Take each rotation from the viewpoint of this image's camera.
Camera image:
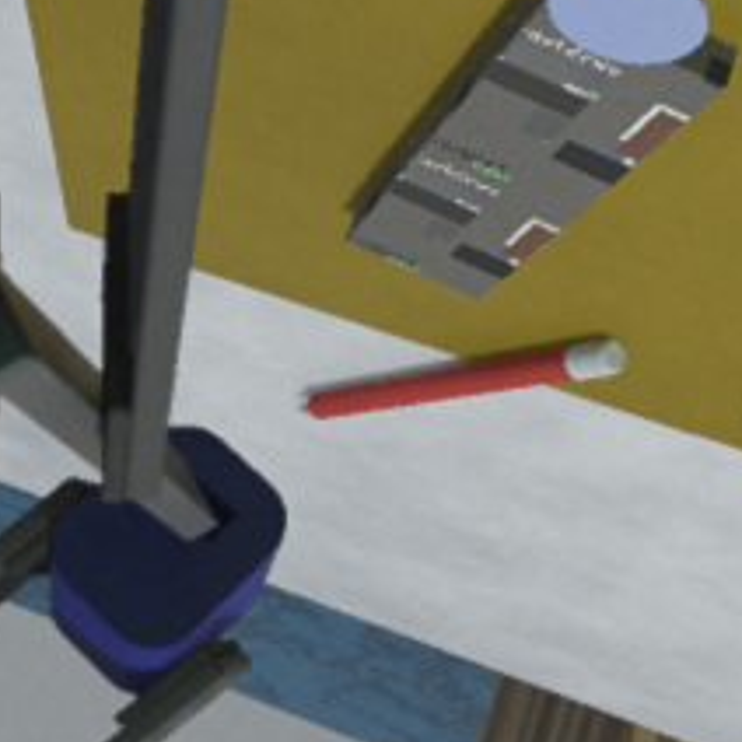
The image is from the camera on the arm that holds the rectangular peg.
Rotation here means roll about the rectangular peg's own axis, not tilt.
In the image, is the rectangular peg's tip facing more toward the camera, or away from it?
away

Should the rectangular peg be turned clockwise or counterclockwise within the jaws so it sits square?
clockwise
